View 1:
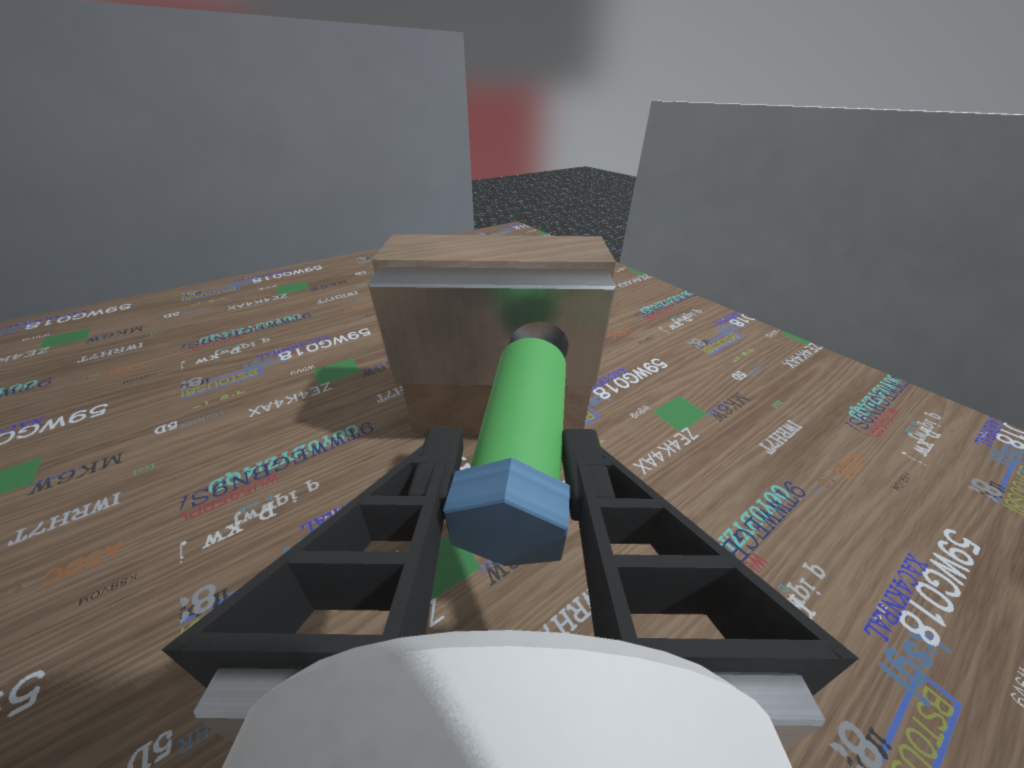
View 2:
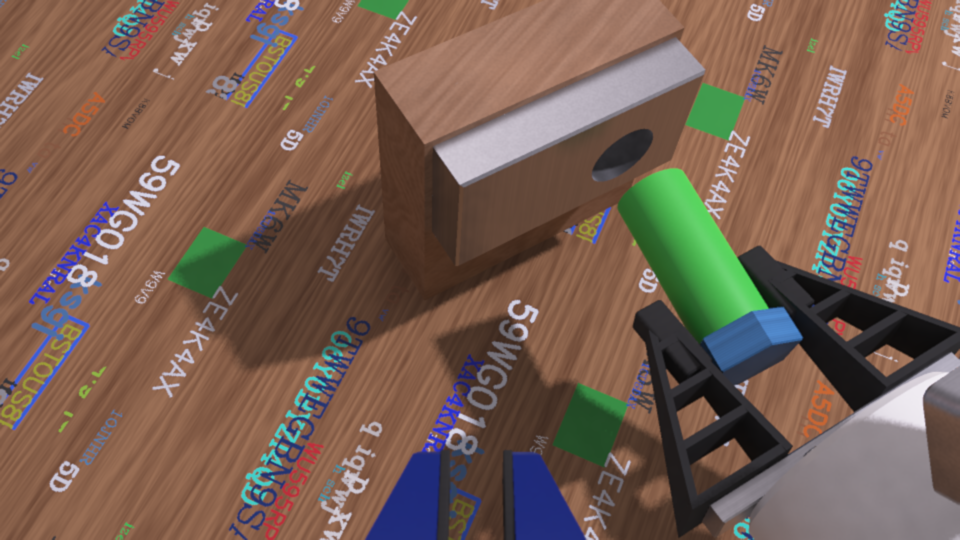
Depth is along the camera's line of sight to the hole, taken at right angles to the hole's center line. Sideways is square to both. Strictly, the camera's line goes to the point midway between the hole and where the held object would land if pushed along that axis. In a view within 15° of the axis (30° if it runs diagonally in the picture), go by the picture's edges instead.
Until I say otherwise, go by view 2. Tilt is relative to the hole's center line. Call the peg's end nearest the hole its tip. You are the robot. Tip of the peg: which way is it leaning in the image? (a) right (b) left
a

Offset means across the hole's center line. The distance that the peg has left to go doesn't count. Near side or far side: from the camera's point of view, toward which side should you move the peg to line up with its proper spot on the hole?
Far side
